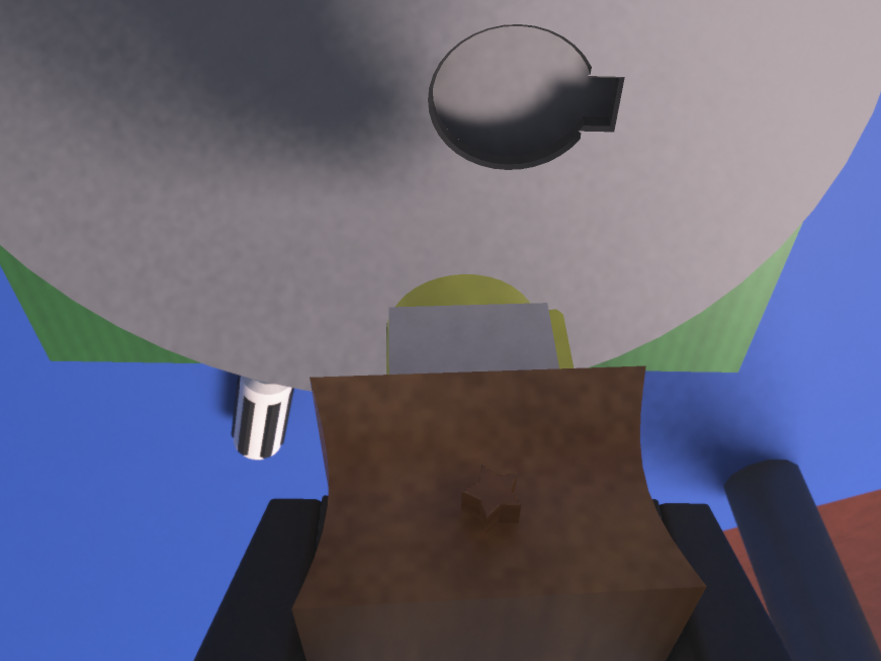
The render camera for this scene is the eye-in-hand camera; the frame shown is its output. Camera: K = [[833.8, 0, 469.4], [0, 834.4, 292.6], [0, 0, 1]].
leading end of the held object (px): (461, 324)
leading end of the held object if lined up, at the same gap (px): (522, 233)
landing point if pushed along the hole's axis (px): (461, 192)
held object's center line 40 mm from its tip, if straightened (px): (461, 599)
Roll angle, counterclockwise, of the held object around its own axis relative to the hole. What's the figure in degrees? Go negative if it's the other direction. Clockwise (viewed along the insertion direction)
0
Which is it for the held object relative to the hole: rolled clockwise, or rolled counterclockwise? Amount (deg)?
0 degrees
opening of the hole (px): (512, 102)
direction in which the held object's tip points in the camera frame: [-0.07, -0.72, 0.69]
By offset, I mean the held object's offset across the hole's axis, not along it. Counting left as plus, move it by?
-8.5 mm
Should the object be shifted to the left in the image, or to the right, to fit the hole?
It should be shifted to the right.
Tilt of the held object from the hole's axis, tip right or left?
left
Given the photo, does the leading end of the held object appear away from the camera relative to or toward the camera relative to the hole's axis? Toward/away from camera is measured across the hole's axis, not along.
away
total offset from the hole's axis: 19.1 mm
